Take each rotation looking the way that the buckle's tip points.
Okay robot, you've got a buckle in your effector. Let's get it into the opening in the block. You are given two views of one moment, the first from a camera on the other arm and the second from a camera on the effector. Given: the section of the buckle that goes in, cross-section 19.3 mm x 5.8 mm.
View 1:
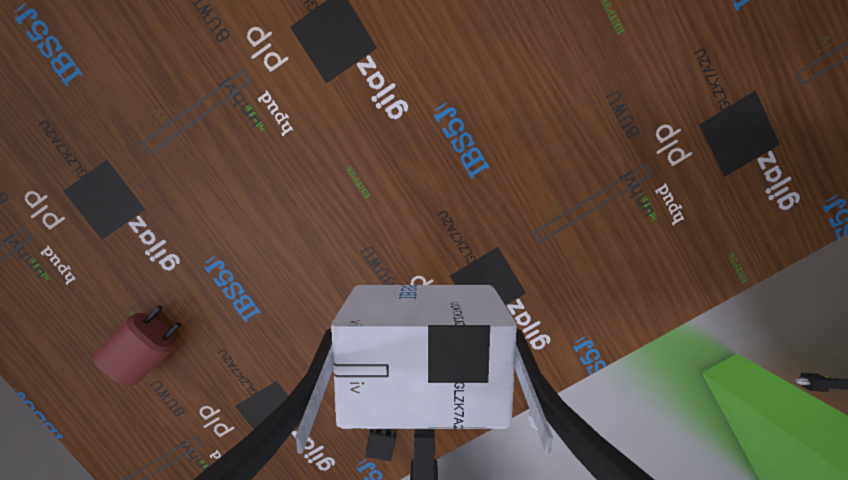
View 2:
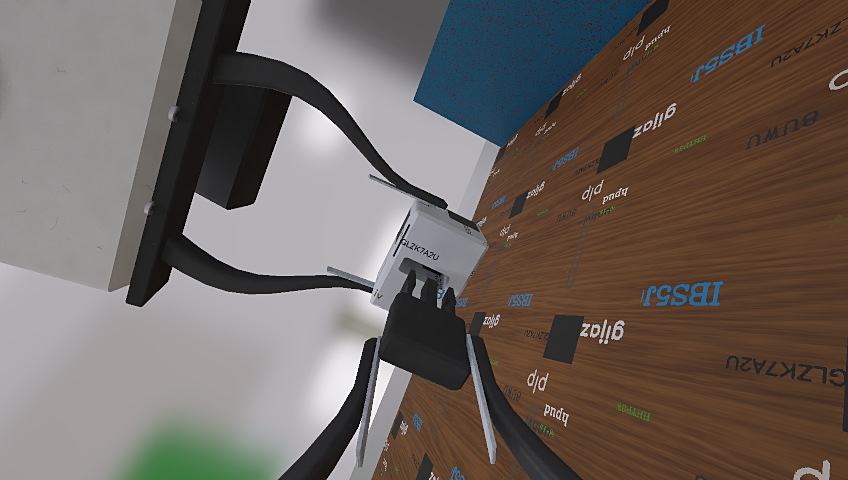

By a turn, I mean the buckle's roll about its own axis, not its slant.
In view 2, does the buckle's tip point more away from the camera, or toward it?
Away
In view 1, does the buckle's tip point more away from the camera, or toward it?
Toward
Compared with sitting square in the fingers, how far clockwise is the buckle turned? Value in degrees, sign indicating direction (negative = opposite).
27
